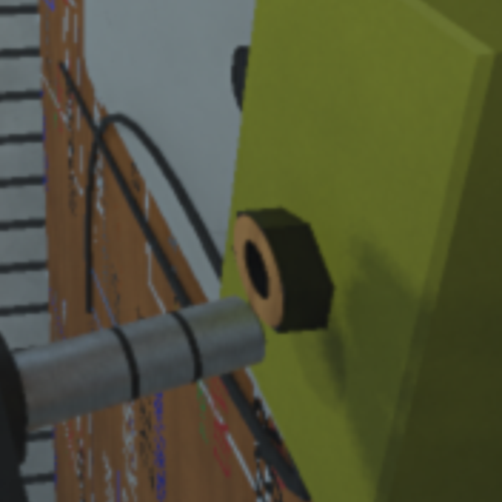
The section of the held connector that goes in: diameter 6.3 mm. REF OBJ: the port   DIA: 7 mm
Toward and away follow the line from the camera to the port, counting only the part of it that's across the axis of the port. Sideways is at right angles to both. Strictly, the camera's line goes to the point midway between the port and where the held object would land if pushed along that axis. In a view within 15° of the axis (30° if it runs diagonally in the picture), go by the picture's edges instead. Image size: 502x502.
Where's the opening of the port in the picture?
(256, 269)

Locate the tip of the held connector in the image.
(252, 326)

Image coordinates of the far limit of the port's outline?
(247, 270)

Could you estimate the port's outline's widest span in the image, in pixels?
62 px

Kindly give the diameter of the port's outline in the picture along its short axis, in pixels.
20 px

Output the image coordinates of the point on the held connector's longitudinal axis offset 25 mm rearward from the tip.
(52, 382)

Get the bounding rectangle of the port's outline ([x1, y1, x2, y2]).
[244, 239, 270, 299]

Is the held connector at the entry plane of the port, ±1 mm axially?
No

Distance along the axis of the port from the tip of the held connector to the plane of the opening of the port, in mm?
9 mm

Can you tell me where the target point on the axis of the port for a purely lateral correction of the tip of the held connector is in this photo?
(195, 274)

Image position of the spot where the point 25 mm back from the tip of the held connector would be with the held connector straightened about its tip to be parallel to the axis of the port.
(39, 348)

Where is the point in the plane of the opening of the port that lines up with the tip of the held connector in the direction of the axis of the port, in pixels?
(325, 319)

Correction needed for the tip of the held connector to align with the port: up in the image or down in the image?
Up

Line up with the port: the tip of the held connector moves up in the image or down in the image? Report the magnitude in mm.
Up, 6 mm

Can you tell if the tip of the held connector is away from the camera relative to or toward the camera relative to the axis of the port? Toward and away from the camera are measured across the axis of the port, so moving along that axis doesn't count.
Toward

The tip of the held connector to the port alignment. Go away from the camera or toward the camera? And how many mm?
Away, 15 mm

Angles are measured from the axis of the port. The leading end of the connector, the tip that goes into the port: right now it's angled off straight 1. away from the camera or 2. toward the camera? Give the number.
1

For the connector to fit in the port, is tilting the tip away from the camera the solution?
No

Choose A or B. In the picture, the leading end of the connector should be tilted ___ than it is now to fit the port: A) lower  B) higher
A

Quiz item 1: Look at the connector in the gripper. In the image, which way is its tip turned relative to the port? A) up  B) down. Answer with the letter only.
A

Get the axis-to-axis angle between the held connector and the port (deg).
11°
